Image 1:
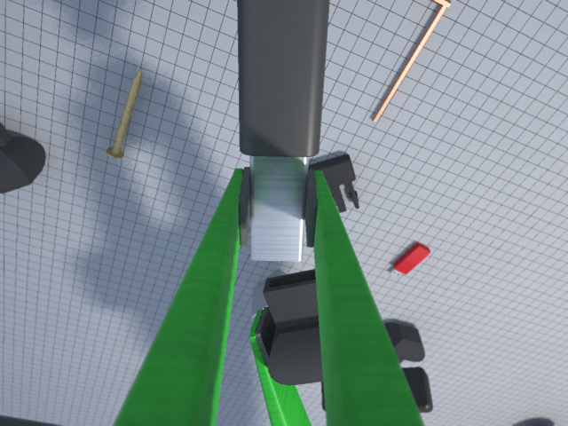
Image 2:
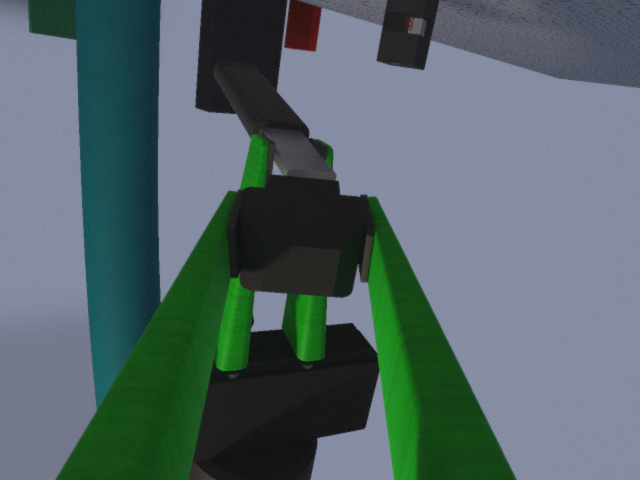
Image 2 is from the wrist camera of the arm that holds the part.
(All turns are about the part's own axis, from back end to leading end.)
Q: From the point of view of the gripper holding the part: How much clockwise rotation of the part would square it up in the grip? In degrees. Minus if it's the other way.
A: -3
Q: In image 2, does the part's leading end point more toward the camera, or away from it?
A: away
